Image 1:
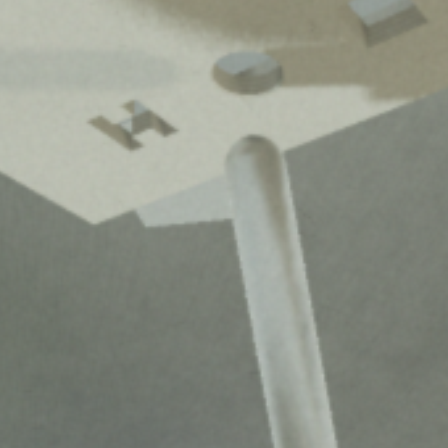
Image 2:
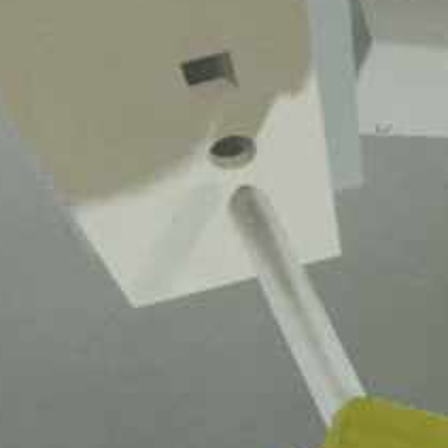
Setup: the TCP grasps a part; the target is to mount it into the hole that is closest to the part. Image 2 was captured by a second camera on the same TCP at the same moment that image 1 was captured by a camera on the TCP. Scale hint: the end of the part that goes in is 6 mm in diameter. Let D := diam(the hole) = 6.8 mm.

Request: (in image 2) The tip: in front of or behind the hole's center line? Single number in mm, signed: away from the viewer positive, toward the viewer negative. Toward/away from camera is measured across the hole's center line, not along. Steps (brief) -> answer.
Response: Image 2: tip at [241, 192], hole at [233, 153]
Image 1: tip at [249, 138], hole at [247, 75]
Let g be the gap along the axis, d the offset away from image 2's camera, and s the offset to the right in image 2
s ≈ 0.0 mm
In image 2 it looks 4.9 mm out along the axis: 0.79 g + 0.61 d = 4.9
In image 1 it looks 0.2 mm across the axis (right is positive): -0.83 d + 0.55 s = 0.2
Solving: g = 6.4 mm, d = -0.2 mm
Answer: -0.2

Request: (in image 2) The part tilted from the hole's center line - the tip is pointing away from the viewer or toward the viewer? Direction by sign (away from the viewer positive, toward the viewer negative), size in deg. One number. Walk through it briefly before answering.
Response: If it were straight, the part would be seen about 55° from end-on
It's seen about 50° from end-on
Its tail end leans 55 - 50 = 5° toward the viewer, so its tip points away from the viewer
Answer: +5

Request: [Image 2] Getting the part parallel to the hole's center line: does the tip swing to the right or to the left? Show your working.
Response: Tip at [241, 192]
30 mm back along its center line: [326, 368]
If it were straight, that would be at [288, 391]
The difference has a component of 41.7 px to the right
At about 7.76 px/mm, that's 41.7 / 7.76 = 5.4 mm
Its tail end leans asin(5.4 / 30) = 10° that way, so its tip points to the left
Answer: Right
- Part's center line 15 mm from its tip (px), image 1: [277, 295]
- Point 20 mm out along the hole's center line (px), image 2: [262, 280]
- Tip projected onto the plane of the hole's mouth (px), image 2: [232, 152]
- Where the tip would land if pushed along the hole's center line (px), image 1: [248, 74]
